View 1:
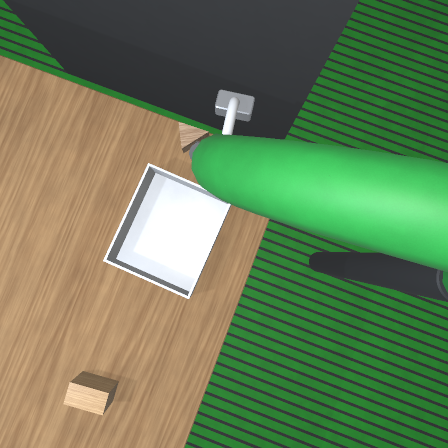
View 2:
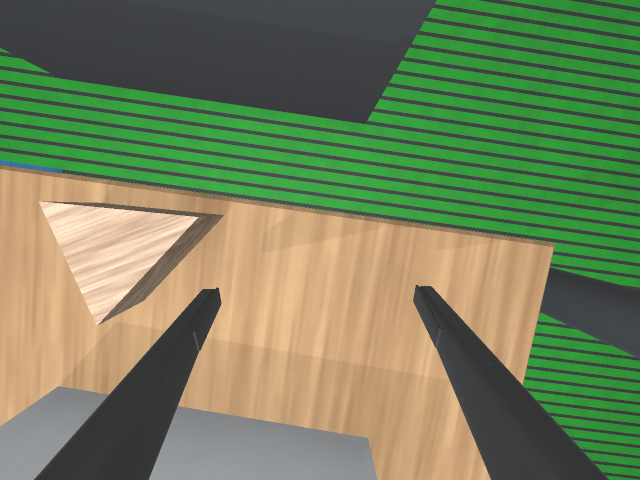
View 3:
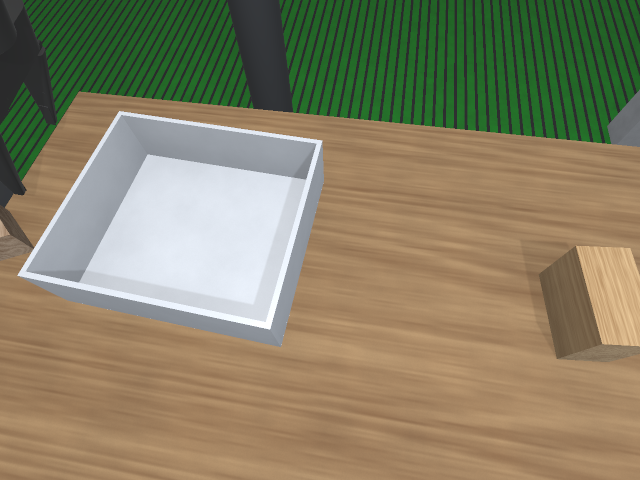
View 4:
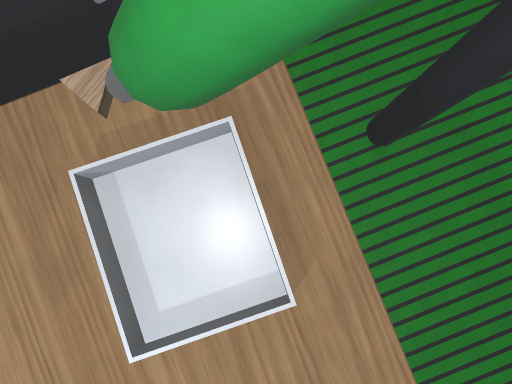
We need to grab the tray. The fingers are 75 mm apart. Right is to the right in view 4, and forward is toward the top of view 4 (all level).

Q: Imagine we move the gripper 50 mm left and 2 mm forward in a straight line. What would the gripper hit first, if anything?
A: The triangular block
